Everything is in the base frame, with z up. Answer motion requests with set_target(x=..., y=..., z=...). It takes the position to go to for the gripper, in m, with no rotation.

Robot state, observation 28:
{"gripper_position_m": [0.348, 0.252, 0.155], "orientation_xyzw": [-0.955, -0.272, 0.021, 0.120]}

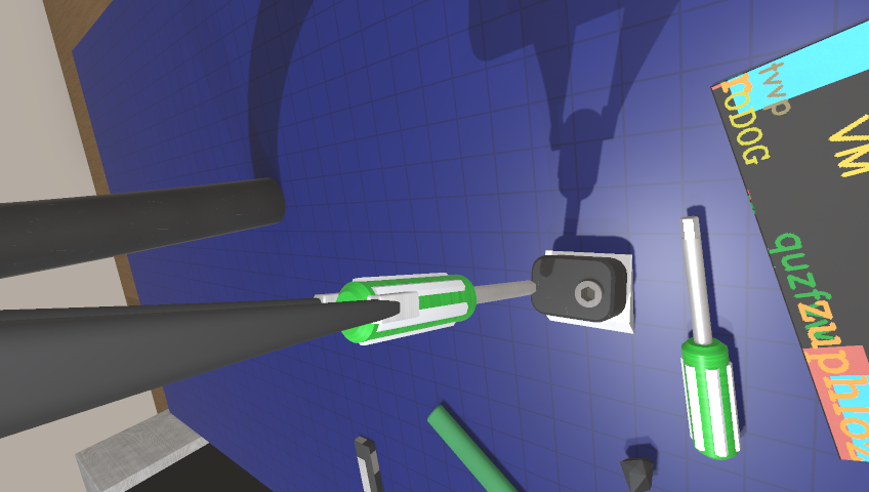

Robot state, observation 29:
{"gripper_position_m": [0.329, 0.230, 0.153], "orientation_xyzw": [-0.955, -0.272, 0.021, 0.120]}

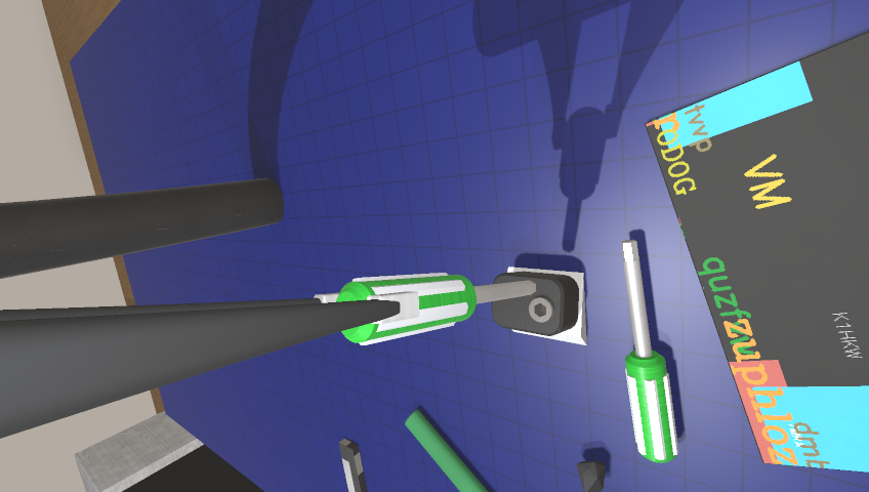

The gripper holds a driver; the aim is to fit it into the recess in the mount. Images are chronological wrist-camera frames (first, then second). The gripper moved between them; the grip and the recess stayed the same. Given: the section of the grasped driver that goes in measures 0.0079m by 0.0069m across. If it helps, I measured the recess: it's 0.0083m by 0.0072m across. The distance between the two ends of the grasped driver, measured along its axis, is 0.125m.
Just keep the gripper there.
set_target(x=0.329, y=0.230, z=0.153)

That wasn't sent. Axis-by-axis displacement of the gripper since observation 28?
[-0.019, -0.022, -0.002]
